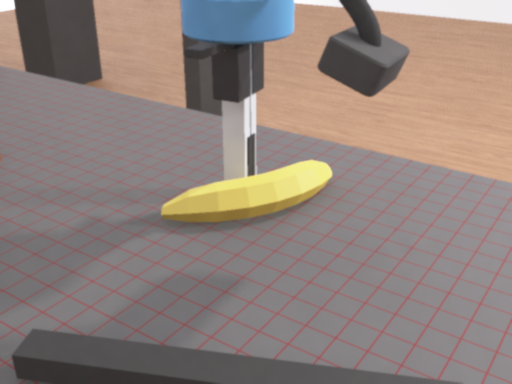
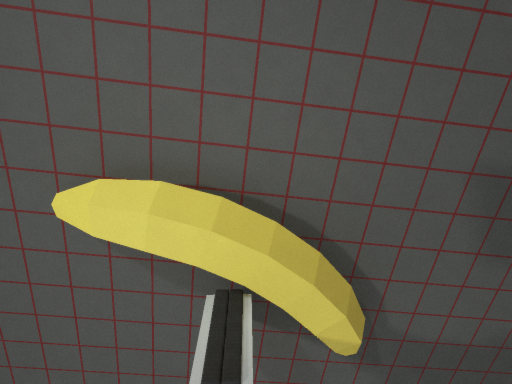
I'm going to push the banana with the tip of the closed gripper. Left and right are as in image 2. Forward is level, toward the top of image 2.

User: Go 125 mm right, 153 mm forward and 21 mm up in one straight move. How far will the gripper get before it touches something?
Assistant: About 3 mm
